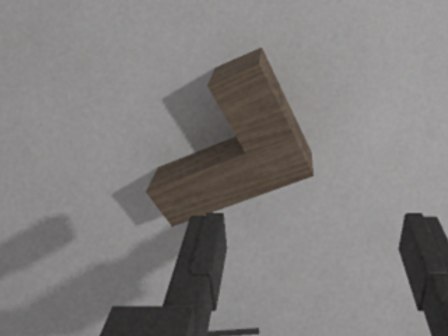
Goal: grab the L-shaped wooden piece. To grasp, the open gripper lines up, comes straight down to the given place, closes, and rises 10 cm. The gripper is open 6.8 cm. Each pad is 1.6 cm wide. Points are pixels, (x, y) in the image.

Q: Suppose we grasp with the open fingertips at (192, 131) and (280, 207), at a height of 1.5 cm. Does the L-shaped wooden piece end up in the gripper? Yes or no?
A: Yes
